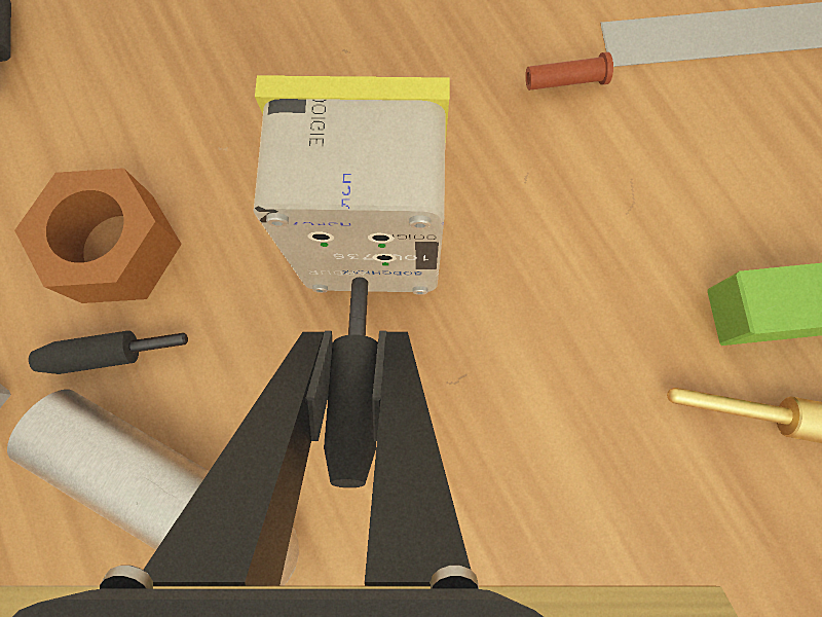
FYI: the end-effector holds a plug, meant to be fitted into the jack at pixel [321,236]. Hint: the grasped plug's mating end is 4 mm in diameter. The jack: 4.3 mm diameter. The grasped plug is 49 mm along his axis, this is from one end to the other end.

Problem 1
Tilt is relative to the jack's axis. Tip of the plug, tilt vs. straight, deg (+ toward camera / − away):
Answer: -17°
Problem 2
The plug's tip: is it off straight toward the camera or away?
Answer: Away, by 17°.
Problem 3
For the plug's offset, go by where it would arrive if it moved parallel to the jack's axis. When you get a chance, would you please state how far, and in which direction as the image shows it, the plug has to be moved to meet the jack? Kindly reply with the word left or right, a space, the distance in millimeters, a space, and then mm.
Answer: left 10 mm
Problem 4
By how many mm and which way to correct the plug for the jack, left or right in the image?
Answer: 10 mm left
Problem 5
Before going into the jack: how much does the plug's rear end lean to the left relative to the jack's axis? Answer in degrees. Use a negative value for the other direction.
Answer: +1
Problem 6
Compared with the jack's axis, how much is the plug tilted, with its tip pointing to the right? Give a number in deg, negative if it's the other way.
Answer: +1
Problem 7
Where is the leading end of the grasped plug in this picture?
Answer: [360, 280]
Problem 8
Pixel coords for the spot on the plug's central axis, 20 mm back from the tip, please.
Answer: [355, 353]
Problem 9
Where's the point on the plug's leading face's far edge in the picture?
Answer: [359, 283]
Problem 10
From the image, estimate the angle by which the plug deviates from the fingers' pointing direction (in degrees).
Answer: 32 degrees
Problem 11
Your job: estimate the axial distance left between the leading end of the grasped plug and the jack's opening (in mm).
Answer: 11 mm
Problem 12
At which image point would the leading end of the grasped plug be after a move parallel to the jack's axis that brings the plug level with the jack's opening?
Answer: [362, 238]
